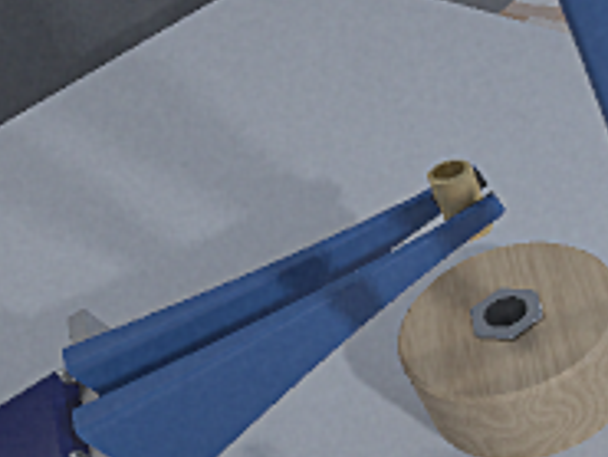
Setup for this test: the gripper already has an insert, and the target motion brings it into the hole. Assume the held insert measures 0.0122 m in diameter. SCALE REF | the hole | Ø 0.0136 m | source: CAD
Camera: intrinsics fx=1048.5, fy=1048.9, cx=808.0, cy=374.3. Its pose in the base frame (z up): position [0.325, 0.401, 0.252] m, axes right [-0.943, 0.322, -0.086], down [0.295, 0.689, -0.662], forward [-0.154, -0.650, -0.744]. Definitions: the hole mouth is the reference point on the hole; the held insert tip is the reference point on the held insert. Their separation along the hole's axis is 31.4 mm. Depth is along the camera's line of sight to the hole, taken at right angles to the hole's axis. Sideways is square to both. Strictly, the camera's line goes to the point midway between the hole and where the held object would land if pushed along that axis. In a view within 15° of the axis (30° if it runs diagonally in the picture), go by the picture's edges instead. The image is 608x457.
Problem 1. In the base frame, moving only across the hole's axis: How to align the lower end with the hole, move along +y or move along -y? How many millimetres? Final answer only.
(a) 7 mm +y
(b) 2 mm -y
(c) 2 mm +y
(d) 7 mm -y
c
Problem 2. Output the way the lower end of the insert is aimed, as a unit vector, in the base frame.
[0.02, 0.10, -1.00]
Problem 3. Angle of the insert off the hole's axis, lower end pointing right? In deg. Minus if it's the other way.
-2
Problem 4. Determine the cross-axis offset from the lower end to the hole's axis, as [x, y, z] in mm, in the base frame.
[0.0, 2.3, 0.0]
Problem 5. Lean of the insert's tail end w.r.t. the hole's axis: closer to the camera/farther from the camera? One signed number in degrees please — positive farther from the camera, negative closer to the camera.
5
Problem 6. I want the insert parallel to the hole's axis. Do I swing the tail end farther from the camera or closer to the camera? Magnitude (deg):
closer, 5°
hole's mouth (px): x=505, y=311
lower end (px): x=471, y=229
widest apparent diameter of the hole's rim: 45 px
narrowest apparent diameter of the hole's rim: 29 px
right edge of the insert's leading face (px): x=492, y=222
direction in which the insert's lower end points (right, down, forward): [0.10, 0.73, 0.68]
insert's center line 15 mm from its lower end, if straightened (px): x=454, y=188
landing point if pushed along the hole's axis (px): x=504, y=307
